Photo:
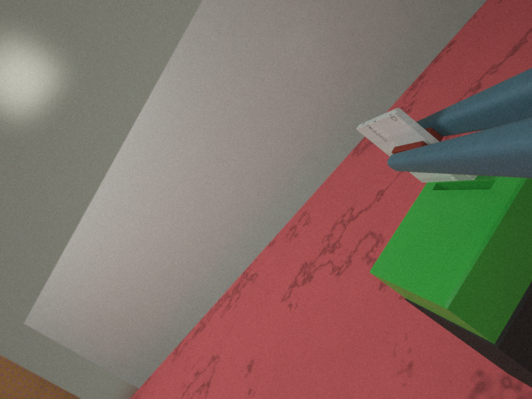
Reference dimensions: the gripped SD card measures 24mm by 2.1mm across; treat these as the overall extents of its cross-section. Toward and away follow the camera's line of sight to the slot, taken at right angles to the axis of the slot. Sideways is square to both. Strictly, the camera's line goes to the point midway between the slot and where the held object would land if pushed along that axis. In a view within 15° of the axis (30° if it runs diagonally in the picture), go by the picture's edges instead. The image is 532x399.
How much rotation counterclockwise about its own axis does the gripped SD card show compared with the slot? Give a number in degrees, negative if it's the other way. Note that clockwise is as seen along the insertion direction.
0
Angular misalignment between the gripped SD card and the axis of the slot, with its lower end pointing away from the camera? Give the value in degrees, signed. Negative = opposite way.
0
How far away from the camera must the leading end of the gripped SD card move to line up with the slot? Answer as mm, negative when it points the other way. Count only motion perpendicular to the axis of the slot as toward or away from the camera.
-1.7
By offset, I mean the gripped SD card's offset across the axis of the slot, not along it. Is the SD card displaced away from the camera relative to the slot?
Yes
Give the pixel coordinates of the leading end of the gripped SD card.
[447, 179]
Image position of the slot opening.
[460, 185]
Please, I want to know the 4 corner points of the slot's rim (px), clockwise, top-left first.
[436, 182], [495, 180], [490, 189], [432, 190]
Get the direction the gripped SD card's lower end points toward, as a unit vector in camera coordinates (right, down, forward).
[0.80, 0.58, 0.16]
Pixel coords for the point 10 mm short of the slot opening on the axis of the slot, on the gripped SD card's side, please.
[438, 167]
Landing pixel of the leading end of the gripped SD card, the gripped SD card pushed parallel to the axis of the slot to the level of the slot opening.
[456, 185]
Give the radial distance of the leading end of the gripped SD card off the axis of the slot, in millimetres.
1.9 mm
